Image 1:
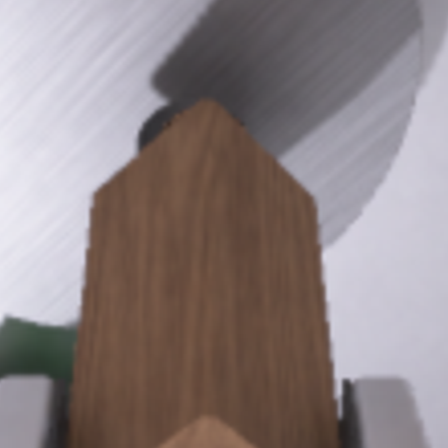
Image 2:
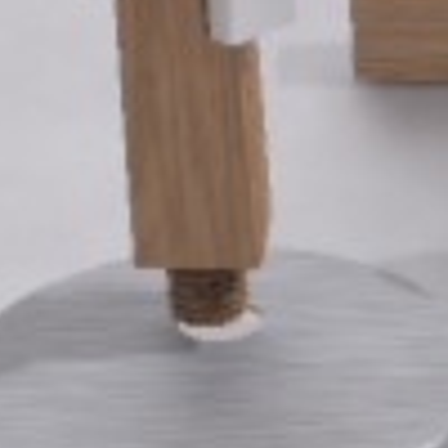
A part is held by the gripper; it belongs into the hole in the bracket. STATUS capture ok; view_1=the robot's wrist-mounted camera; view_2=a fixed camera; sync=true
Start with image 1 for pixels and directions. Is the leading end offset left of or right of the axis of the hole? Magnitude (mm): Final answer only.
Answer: 2.5 mm right

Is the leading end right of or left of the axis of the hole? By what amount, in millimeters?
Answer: 2.5 mm right

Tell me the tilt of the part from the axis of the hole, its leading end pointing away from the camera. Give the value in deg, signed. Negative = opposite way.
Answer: 0

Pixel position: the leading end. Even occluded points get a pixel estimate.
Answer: [204, 148]

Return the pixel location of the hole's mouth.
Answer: [188, 147]

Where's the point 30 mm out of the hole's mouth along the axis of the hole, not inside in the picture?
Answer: [186, 251]

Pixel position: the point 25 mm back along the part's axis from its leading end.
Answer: [204, 234]

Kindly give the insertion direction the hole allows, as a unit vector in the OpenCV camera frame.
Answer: [0.00, -0.61, 0.79]

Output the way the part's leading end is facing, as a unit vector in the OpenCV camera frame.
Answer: [0.00, -0.61, 0.79]

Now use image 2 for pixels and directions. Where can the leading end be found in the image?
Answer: [209, 310]

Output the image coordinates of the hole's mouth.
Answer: [220, 319]

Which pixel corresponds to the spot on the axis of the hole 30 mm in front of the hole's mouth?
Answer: [209, 183]

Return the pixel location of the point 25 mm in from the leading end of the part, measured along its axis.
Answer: [200, 197]

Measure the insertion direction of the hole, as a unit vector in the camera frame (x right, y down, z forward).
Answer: [-0.02, 0.81, 0.58]

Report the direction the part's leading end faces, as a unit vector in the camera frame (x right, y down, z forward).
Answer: [-0.02, 0.81, 0.58]

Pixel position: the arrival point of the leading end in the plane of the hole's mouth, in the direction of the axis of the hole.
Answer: [209, 316]

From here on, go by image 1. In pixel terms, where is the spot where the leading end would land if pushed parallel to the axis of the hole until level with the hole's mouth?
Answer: [204, 144]

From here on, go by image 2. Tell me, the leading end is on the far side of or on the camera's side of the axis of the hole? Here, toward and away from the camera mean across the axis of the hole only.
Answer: Far side
